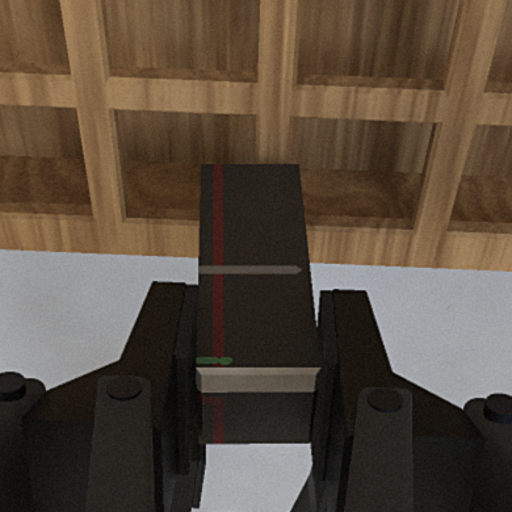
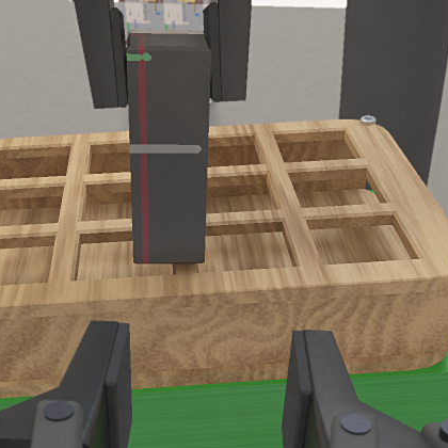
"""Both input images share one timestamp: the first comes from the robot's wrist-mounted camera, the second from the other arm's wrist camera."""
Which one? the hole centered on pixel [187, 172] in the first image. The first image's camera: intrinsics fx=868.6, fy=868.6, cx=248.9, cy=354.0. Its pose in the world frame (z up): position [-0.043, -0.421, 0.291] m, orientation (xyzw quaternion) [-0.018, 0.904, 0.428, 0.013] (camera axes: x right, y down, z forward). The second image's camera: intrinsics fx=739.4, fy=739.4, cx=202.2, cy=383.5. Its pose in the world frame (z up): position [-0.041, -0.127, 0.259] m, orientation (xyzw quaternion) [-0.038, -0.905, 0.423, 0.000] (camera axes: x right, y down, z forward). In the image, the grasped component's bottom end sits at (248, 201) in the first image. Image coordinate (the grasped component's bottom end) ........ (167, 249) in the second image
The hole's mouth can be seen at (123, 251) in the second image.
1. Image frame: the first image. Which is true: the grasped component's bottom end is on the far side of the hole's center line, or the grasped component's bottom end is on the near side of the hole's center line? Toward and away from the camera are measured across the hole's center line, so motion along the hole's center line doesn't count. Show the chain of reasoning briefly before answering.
The first image: tip at (248, 201), hole at (187, 172)
The second image: tip at (167, 249), hole at (123, 251)
Let g be the gap along the axis, d the offset away from the first image's camera, and s the offset to the right in the first image
s ≈ 12.7 mm
In the first image it looks 3.8 mm out along the axis: 0.63 g + 0.77 d - 0.04 s = 3.8
In the second image it looks -0.6 mm out along the axis: 0.87 g - 0.48 d - 0.07 s = -0.6
Solving: g = 2.4 mm, d = 3.7 mm
Final answer: Far side
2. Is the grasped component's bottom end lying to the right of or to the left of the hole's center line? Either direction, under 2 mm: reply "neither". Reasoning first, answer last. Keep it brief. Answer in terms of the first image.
Tip at (248, 201), hole at (187, 172)
Gap along the axis ≈ 2.4 mm
Pushed straight in, it lands at (249, 193)
Its miss has a component of 63.9 px right
Scale that way ≈ 5.03 px/mm
Offset = 63.9 / 5.03 = 12.7 mm
Final answer: Right
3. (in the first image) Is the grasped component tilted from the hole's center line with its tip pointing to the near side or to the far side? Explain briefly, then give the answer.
If it were straight, the grasped component would be seen about 41° from end-on
It's seen about 37° from end-on
Its tail end leans 41 - 37 = 4° to the near side, so its tip points to the far side
Final answer: Far side
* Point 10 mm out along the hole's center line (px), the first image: (182, 206)
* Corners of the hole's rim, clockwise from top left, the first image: (113, 112), (256, 118), (252, 225), (125, 220)
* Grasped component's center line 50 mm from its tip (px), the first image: (256, 393)
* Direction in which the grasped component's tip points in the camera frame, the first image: [-0.02, -0.73, 0.68]
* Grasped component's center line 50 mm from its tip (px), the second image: (167, 54)
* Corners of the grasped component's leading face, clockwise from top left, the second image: (136, 235), (197, 235), (201, 263), (136, 264)
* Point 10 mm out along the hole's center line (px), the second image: (120, 218)
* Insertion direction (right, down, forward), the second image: [0.03, 0.77, 0.64]
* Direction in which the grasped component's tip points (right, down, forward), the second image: [-0.03, 0.81, 0.59]
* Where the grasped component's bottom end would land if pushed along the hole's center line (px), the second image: (168, 257)
